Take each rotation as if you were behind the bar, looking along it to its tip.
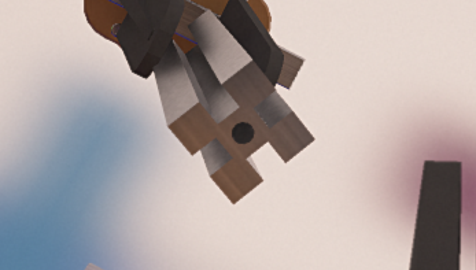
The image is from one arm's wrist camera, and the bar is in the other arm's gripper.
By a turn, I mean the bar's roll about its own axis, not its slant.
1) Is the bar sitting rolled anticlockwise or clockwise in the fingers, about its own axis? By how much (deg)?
25° anticlockwise
